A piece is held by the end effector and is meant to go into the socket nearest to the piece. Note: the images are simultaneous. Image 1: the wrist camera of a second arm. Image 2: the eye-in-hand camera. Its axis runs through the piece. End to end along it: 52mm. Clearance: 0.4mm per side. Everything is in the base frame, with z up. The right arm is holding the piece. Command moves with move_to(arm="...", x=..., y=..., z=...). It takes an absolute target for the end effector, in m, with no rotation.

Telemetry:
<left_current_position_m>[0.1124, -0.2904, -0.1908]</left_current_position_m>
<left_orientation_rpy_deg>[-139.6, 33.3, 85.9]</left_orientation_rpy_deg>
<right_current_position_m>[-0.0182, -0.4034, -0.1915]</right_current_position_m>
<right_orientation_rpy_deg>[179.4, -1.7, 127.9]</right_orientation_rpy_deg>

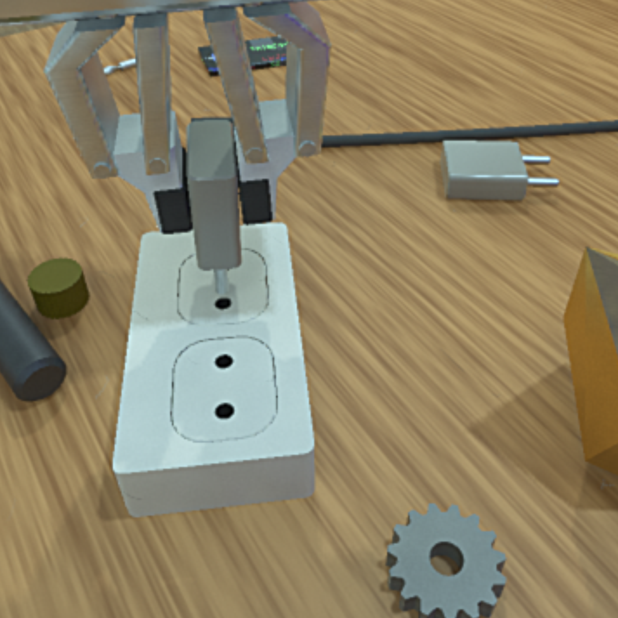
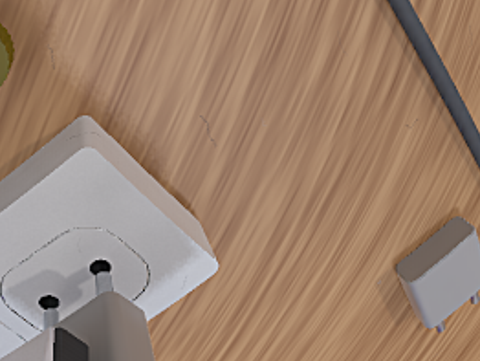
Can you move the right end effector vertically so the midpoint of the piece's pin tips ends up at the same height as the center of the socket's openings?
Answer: move_to(arm="right", x=-0.0182, y=-0.4034, z=-0.1968)
